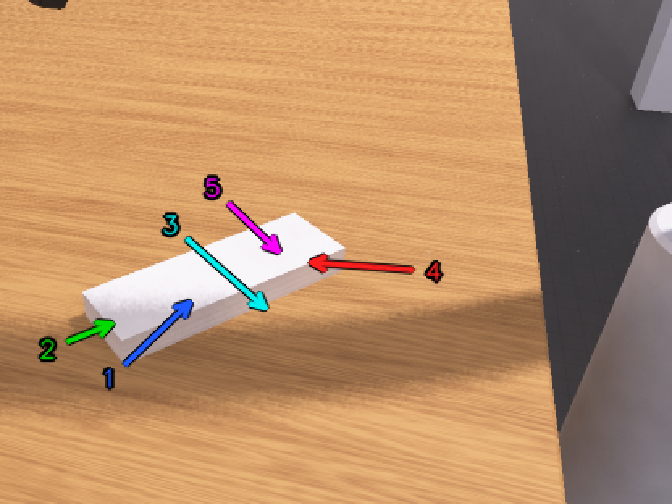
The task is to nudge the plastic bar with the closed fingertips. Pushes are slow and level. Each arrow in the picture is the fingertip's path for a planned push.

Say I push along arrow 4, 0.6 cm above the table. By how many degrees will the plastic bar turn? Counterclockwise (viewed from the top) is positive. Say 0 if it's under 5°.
12
